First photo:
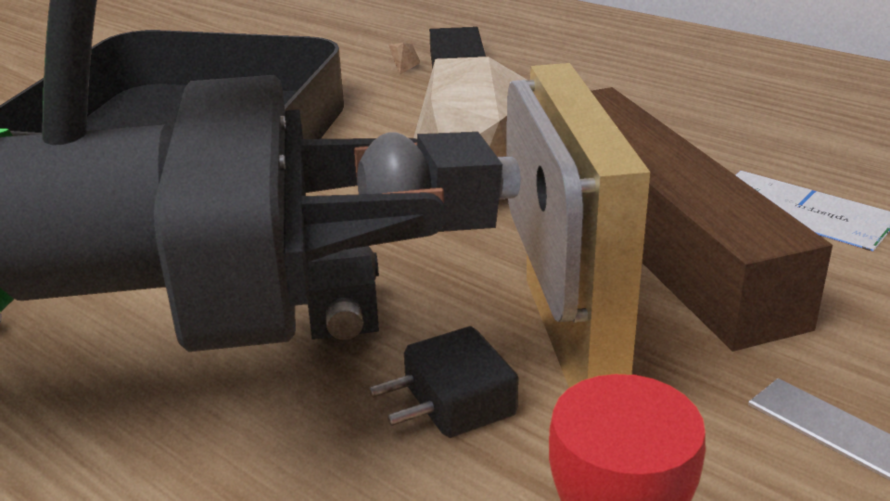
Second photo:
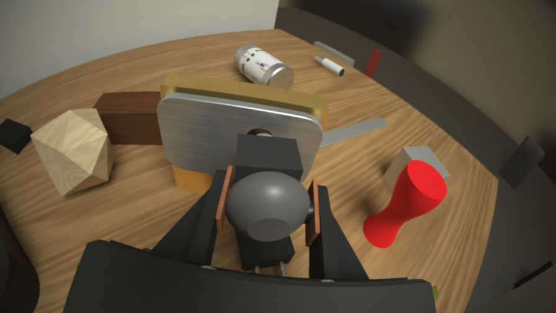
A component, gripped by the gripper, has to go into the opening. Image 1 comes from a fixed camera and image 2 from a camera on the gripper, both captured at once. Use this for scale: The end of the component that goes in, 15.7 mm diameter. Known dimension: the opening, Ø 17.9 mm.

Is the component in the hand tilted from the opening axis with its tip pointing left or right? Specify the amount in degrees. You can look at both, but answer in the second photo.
left, 7°
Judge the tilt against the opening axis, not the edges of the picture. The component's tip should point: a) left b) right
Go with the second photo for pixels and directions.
b
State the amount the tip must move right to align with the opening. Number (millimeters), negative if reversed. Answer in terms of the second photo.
-2.5
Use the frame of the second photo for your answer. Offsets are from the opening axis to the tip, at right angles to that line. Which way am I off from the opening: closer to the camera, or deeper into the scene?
Closer to the camera.
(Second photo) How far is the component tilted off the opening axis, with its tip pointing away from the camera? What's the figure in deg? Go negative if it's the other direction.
6
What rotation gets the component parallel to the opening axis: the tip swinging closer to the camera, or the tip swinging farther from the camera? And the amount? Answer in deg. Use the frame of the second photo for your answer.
closer, 6°
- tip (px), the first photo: [513, 177]
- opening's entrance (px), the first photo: [541, 188]
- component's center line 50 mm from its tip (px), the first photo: [383, 184]
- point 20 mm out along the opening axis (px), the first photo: [490, 193]
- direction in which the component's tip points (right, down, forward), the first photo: [0.96, -0.07, 0.26]
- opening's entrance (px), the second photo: [259, 139]
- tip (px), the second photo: [263, 143]
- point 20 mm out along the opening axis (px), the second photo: [255, 162]
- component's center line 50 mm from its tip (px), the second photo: [268, 214]
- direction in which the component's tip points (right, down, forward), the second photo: [-0.09, -0.64, 0.76]
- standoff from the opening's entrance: 11.4 mm
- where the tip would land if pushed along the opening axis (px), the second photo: [265, 131]
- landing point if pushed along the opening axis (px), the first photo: [543, 174]
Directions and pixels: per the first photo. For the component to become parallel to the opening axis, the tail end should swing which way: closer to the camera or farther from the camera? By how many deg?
farther, 9°
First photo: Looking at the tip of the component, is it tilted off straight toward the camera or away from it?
Away
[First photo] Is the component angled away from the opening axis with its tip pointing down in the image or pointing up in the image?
down
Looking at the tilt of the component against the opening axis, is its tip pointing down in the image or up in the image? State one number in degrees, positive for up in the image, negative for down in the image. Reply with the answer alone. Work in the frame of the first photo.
-2
